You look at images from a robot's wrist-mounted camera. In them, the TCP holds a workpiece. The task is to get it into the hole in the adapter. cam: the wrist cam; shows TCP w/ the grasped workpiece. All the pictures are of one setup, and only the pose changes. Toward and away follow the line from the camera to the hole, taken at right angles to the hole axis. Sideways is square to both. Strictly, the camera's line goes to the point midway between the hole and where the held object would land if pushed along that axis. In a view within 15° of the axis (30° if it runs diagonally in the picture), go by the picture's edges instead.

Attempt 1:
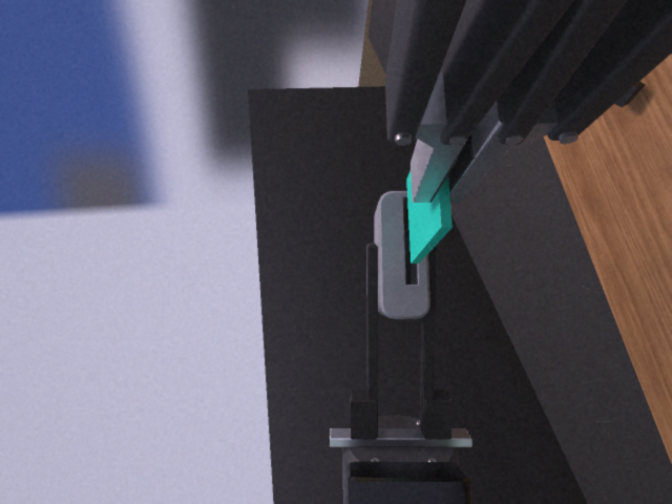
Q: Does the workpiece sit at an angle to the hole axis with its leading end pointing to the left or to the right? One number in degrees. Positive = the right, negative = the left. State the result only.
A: -1
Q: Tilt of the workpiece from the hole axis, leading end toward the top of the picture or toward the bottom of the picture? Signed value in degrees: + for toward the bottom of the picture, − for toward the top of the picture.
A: 7
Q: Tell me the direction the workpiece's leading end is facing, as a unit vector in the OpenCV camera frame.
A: [0.01, 0.23, 0.97]
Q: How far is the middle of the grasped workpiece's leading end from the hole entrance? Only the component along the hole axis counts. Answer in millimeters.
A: Unclear when looking along the axis: roughly 0 to 18 mm. A look from the side would help.

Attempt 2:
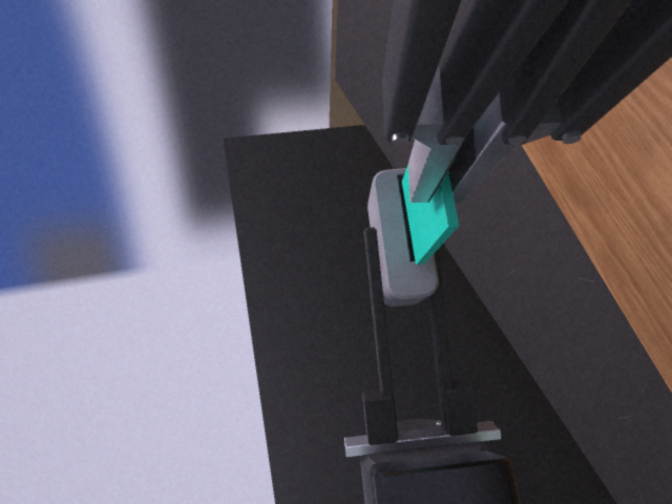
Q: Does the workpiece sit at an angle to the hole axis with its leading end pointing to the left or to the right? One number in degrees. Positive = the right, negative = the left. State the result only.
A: 0
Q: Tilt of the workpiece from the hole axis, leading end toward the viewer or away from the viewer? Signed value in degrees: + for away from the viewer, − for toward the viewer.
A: -1
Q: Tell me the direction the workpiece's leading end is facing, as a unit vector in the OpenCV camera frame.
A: [0.01, 0.24, 0.97]
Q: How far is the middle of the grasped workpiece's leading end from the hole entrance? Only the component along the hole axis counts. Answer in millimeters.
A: 0 mm
